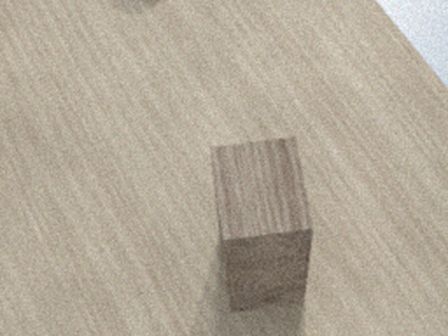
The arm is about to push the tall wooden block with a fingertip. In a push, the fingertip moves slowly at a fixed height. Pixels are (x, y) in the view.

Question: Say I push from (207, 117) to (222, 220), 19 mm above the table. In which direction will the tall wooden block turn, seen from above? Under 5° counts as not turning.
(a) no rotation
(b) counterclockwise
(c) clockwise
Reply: b
